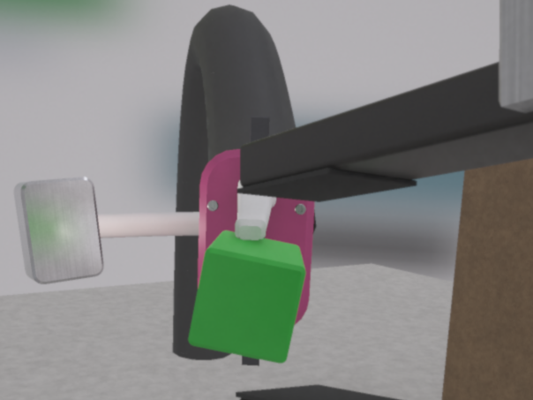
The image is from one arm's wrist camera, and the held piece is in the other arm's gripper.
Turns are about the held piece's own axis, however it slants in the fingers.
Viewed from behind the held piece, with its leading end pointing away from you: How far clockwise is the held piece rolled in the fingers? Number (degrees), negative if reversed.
-9
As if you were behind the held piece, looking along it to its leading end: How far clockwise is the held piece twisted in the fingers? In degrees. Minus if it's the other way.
-9
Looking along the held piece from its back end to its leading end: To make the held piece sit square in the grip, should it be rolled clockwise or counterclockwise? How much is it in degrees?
9 degrees clockwise
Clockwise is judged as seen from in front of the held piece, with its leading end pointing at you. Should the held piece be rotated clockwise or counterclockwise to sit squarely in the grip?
Counterclockwise
